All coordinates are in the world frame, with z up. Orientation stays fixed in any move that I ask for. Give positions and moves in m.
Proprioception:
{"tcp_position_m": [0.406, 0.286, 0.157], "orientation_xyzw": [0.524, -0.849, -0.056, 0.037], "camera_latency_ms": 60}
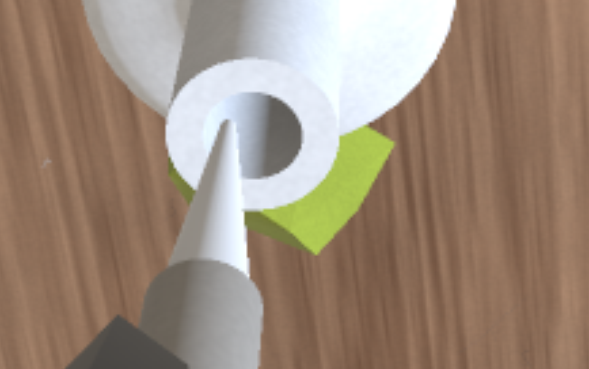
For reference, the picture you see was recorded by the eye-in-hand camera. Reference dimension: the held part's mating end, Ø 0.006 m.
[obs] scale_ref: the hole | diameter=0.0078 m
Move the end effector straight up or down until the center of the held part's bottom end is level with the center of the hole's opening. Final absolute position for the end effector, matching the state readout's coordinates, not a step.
[0.406, 0.286, 0.155]
